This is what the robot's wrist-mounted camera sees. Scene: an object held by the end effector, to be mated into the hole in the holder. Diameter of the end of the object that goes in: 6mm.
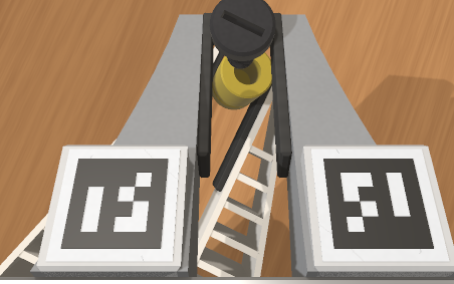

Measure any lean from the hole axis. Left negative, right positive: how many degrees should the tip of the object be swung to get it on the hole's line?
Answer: -8°
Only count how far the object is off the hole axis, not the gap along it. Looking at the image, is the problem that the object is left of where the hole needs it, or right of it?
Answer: It's left of it.
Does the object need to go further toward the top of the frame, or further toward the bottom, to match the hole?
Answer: Further toward the bottom
